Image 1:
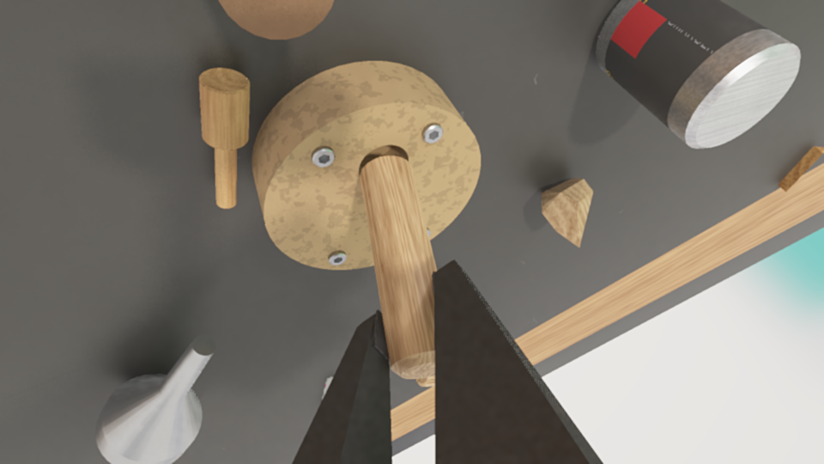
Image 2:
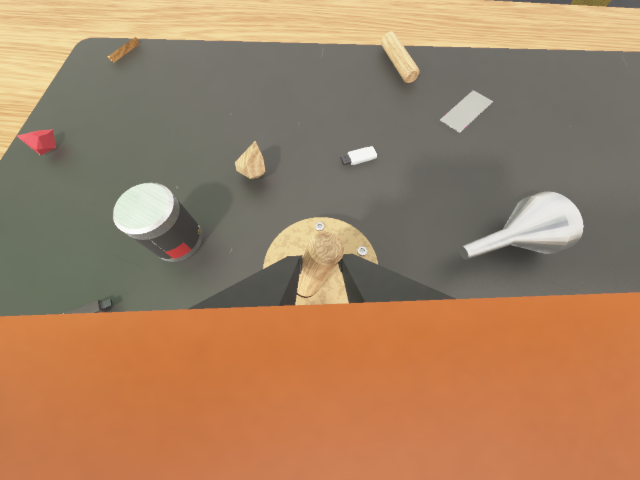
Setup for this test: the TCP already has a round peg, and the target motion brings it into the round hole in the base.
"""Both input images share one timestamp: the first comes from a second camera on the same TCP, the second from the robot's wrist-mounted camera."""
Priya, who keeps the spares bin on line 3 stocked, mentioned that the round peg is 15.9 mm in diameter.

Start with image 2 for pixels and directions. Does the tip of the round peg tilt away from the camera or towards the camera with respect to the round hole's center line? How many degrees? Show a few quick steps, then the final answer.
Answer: Tip at x=305, y=284
50 mm back along its center line: x=321, y=256
If it were straight, that would be at x=299, y=254
The difference has a component of 5.5 px towards the camera
At about 2.01 px/mm, that's 5.5 / 2.01 = 2.7 mm
Its rear end leans asin(2.7 / 50) = 3° that way, so its tip points away from the camera
Answer: 3° away
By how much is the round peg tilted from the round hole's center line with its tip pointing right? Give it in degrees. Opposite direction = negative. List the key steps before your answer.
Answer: Tip at x=305, y=284
50 mm back along its center line: x=321, y=256
If it were straight, that would be at x=299, y=254
The difference has a component of 21.5 px right
At about 2.16 px/mm, that's 21.5 / 2.16 = 10.0 mm
Its rear end leans asin(10.0 / 50) = 12° that way, so its tip points left
Answer: -12
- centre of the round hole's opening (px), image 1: x=383, y=166
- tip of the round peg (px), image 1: x=385, y=169
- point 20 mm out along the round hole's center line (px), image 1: x=407, y=212
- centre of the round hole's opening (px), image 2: x=305, y=285
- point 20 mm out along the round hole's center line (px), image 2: x=303, y=275
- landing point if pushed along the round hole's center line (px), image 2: x=305, y=285
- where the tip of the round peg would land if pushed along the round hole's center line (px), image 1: x=383, y=166
